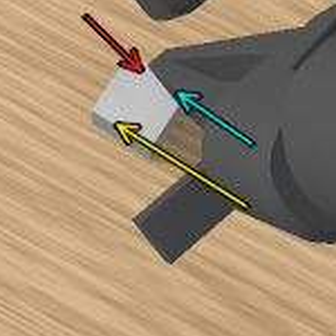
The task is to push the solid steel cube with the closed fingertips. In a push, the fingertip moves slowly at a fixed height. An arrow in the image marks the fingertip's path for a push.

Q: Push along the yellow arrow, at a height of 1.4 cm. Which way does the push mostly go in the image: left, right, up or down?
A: left

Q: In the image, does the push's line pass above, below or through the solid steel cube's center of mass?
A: Below it

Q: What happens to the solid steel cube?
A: It slides, and turns clockwise by about 60° (seen from above).
